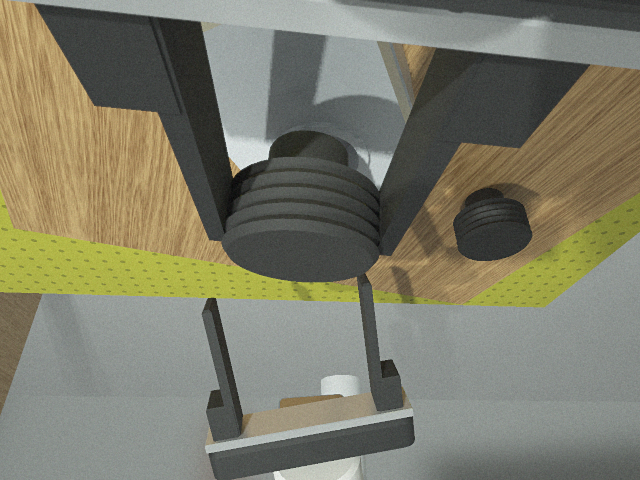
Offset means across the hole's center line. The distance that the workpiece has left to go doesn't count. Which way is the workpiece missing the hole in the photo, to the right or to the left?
It's missing it to the left.
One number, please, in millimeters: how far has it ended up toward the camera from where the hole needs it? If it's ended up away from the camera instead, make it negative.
+18.6 mm
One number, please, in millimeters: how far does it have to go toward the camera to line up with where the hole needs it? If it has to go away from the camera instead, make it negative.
-18.6 mm
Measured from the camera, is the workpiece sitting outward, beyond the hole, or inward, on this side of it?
Inward
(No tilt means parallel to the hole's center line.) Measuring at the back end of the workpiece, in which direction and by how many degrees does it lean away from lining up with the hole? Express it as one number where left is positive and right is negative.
+4°
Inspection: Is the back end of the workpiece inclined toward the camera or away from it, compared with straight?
The back end is inclined 9° away from the camera.
